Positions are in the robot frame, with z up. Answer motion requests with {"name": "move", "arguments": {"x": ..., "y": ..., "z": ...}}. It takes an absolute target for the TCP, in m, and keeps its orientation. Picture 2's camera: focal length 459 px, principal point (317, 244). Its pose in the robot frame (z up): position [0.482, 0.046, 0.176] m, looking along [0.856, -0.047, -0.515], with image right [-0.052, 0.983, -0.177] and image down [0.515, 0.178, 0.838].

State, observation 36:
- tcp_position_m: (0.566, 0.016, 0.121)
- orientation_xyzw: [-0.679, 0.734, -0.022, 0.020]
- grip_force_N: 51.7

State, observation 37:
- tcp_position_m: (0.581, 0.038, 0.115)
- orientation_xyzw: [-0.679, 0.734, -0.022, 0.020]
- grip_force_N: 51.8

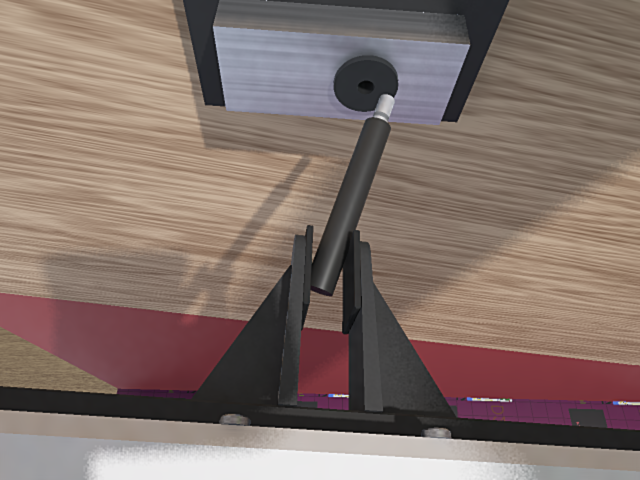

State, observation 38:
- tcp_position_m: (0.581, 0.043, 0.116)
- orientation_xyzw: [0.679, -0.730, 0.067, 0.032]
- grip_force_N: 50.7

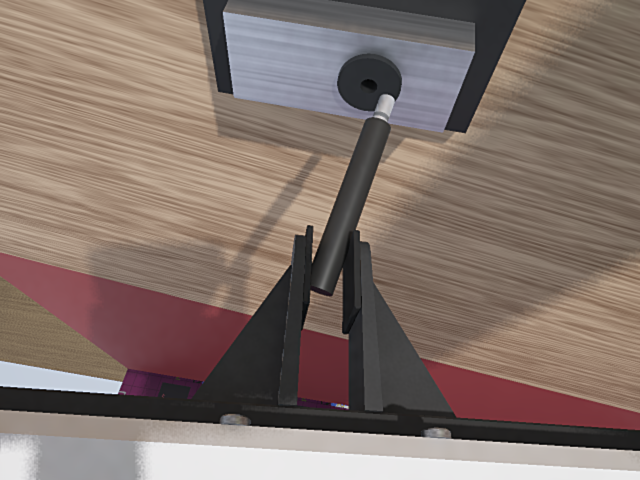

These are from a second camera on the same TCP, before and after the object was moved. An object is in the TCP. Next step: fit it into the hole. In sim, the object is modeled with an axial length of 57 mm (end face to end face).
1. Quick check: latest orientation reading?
[0.679, -0.730, 0.067, 0.032]
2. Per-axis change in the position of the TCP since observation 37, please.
(0.000, 0.005, 0.001)
